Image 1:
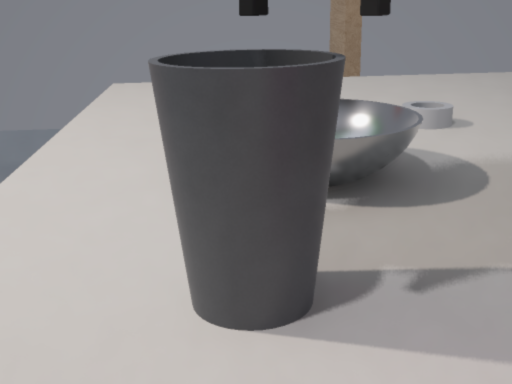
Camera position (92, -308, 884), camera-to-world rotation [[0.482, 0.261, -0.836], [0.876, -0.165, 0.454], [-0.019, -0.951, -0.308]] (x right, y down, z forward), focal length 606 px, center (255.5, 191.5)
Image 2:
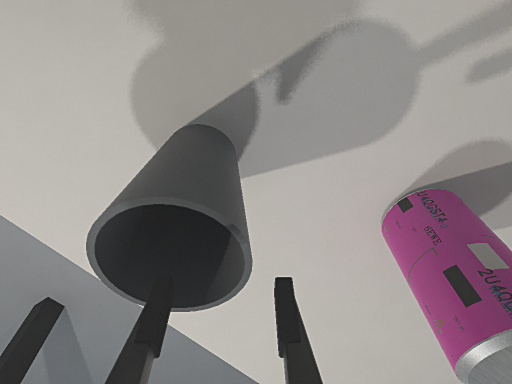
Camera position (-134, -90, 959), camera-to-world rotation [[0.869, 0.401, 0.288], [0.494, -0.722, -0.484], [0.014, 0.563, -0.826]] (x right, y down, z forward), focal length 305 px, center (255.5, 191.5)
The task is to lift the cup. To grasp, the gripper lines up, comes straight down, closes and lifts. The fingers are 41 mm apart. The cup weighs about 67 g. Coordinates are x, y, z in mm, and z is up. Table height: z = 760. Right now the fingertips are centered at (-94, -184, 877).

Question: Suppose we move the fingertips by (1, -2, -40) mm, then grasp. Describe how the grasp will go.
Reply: It's held firmly, and lifts cleanly.
